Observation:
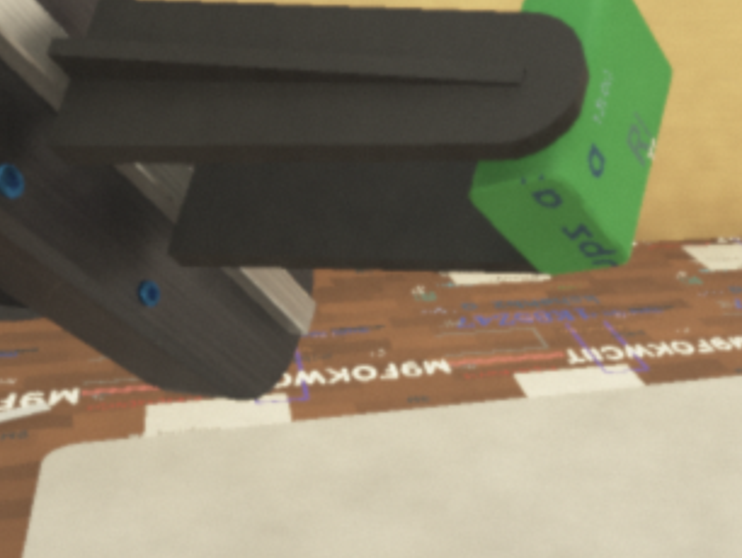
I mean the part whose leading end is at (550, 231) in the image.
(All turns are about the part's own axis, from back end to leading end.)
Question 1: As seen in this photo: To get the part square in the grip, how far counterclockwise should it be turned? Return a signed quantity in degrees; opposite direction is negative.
-20
